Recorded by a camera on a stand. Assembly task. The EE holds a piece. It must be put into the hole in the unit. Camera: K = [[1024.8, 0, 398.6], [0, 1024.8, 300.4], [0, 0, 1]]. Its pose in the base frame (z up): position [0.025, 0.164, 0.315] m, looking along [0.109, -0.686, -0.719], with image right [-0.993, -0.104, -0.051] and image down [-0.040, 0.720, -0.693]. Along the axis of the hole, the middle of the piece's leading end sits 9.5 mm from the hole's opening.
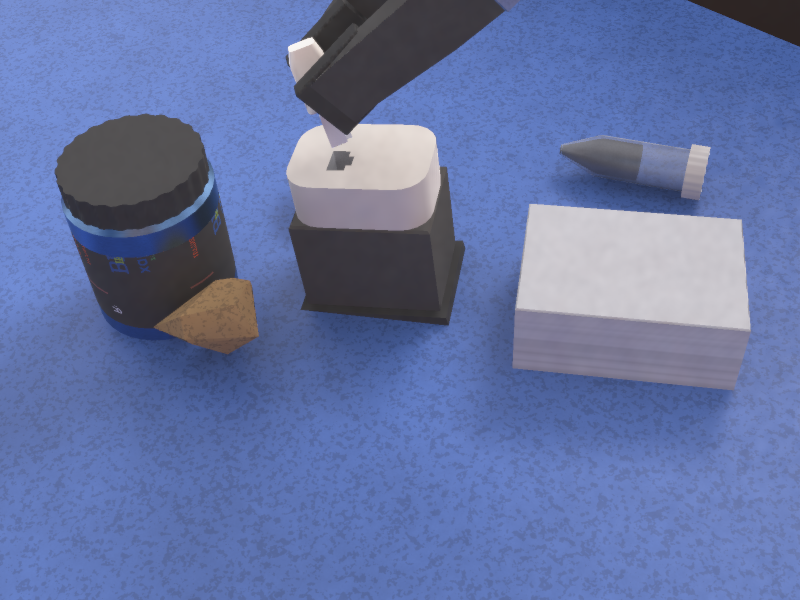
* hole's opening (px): (338, 160)
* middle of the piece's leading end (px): (338, 140)
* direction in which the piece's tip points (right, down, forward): [0.32, 0.82, 0.47]
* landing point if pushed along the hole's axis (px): (342, 160)
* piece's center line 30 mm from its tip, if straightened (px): (324, 73)

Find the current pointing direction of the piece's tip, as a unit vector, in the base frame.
[-0.30, 0.24, -0.92]

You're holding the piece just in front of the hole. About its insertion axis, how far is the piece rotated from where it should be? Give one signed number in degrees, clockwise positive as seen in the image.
-24.1°

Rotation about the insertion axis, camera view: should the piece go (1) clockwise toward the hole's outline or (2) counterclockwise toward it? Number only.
1

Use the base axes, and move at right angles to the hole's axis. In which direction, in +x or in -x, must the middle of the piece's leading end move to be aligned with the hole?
+x

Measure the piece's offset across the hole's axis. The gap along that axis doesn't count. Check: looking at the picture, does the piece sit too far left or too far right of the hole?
Too far right

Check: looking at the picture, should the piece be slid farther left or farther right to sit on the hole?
Farther left

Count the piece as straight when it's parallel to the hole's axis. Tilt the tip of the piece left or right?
Left

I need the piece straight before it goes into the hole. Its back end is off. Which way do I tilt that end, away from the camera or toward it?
Toward the camera.

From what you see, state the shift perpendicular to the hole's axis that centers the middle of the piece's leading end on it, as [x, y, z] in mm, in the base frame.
[1.5, 0.2, -0.1]
